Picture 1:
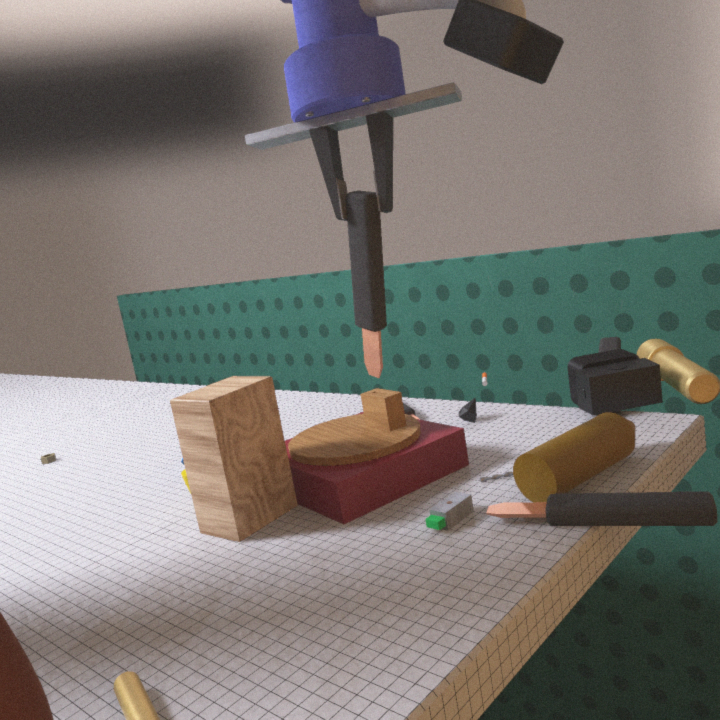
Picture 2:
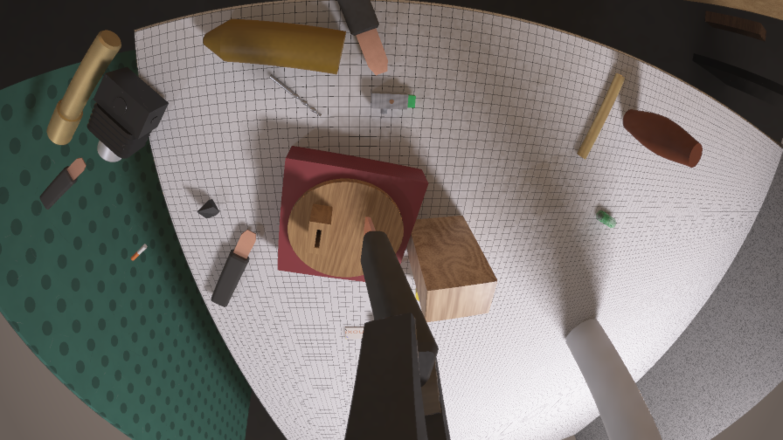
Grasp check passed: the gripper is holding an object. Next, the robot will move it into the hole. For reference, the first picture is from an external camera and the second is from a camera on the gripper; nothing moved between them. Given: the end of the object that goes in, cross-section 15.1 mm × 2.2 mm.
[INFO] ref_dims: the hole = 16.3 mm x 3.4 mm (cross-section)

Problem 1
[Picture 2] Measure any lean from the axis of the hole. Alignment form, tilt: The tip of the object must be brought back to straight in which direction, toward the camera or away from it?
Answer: The tip must be brought back 12° toward the camera.

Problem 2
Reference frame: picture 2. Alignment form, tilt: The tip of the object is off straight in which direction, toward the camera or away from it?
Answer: The tip is off straight by 12° away from the camera.

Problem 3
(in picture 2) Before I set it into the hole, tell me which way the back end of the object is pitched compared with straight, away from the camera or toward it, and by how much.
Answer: Toward the camera by 12°

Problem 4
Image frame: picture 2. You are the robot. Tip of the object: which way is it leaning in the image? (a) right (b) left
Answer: b

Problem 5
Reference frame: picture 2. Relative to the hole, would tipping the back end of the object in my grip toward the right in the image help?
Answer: No

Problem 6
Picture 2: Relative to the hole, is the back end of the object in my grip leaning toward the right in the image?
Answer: Yes

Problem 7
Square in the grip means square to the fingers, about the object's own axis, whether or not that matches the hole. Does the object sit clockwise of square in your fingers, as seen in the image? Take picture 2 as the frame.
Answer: Yes

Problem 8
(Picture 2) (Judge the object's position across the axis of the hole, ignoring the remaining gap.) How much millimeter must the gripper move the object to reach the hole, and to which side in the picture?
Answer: 31.4 mm to the left

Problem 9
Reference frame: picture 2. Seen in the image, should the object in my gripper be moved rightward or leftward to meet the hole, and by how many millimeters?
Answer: Leftward, 31.4 mm

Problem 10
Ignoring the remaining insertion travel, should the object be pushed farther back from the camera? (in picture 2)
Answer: Yes.
